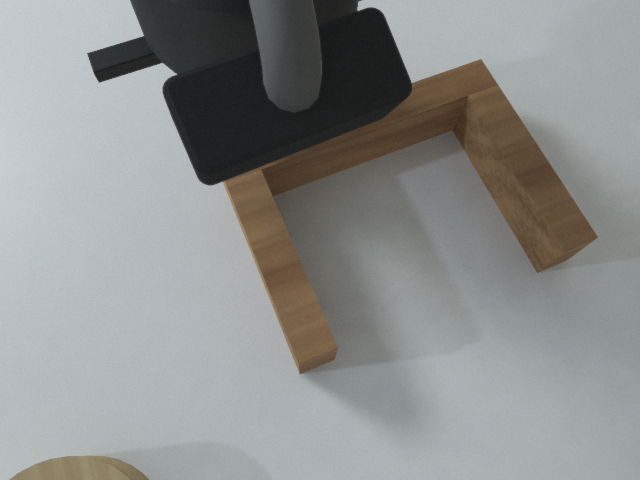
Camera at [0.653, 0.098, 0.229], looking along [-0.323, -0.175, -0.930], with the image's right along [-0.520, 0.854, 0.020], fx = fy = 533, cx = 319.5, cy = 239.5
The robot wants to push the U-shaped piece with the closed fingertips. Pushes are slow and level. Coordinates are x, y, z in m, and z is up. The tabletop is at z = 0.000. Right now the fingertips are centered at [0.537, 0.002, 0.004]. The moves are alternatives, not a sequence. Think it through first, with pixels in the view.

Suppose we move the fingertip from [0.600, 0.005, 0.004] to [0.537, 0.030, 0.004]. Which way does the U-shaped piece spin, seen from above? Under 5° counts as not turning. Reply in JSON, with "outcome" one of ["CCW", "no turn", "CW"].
Center of mass: [382, 182]
Path: [195, 228] to [314, 152]
Looking along the push, its line passes 0.035 m left of the center of mass.
Pushing on the left turns it clockwise.
Answer: {"outcome": "CW"}

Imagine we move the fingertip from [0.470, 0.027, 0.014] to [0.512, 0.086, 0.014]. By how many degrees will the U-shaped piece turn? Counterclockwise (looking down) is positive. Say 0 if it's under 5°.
Center of mass: [382, 182]
Path: [378, 41] to [445, 157]
Looking along the push, its line passes 0.033 m left of the center of mass.
Pushing on the left turns it clockwise.
Answer: -20

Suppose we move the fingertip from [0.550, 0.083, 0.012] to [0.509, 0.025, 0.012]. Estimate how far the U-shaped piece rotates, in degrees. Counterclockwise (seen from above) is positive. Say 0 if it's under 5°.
Center of mass: [382, 182]
Path: [400, 219] to [336, 96]
The line of the push goes through the center of mass.
That leaves almost no lever to turn it.
Answer: 0
